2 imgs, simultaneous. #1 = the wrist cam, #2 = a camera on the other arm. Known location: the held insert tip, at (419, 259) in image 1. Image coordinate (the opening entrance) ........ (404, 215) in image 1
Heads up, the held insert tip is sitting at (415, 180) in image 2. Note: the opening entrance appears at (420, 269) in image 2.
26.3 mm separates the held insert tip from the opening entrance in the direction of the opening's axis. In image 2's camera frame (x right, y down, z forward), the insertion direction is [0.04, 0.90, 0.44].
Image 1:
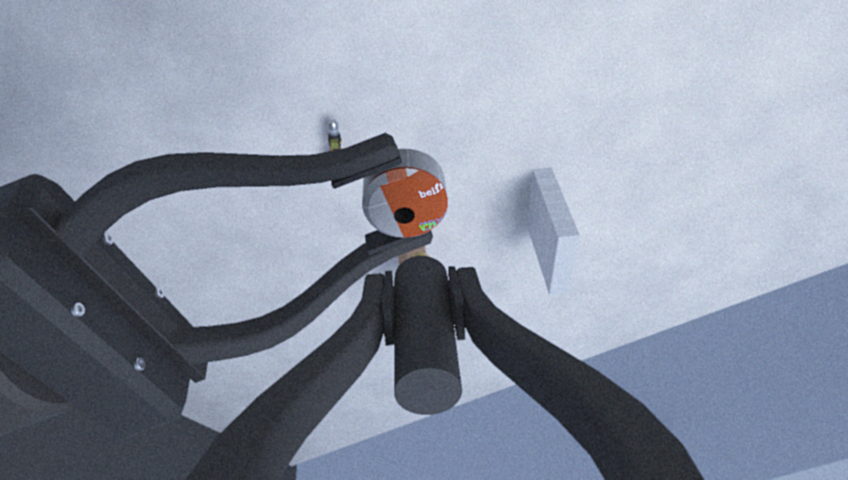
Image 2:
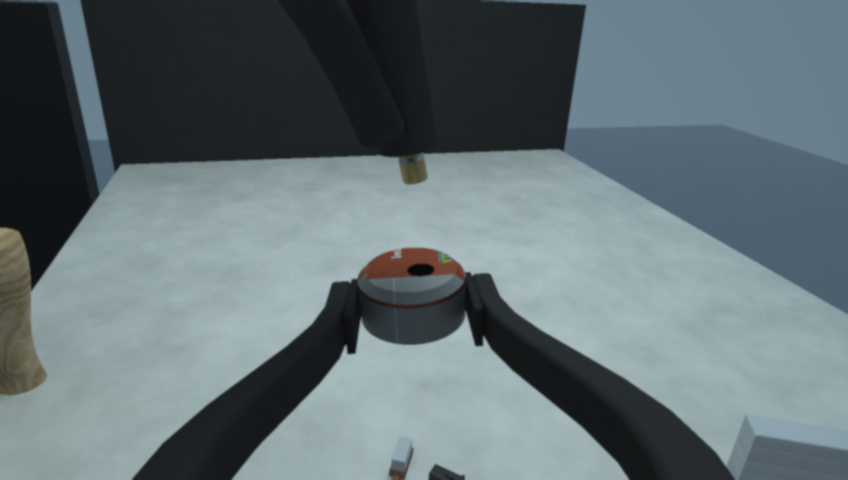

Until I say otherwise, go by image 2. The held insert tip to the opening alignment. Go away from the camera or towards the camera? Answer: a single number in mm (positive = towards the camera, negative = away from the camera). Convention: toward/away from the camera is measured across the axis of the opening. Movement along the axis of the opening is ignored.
+4.9

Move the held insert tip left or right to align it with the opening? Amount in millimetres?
0.4 mm right

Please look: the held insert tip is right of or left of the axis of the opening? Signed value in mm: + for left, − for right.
+0.4

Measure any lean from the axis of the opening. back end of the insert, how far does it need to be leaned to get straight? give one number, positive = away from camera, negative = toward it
-2°

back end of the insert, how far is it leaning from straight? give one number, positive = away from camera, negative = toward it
+2°

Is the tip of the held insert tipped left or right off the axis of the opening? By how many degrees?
7° right

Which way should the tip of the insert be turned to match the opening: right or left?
Left

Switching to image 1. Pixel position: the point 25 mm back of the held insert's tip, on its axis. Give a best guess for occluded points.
(422, 308)

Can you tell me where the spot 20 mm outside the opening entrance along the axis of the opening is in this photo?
(405, 251)

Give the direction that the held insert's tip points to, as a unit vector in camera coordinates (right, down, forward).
[-0.04, -0.55, 0.83]

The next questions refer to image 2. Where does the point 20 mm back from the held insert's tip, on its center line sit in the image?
(402, 109)

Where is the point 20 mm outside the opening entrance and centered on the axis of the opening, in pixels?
(417, 207)

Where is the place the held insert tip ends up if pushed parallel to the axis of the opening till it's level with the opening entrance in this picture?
(419, 262)

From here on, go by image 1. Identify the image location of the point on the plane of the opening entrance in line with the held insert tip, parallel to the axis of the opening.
(416, 211)

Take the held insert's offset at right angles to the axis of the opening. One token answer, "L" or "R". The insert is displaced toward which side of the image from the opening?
R

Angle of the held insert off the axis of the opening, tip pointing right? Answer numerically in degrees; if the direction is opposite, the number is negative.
0

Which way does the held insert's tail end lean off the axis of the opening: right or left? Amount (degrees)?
0°
